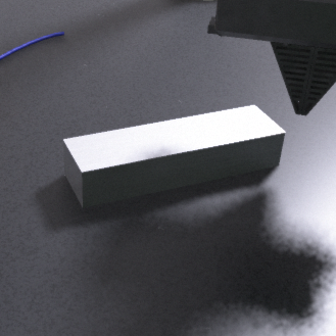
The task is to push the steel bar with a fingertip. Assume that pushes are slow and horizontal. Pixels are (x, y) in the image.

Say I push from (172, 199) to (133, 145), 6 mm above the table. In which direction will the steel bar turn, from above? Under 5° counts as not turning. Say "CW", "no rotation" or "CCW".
CW
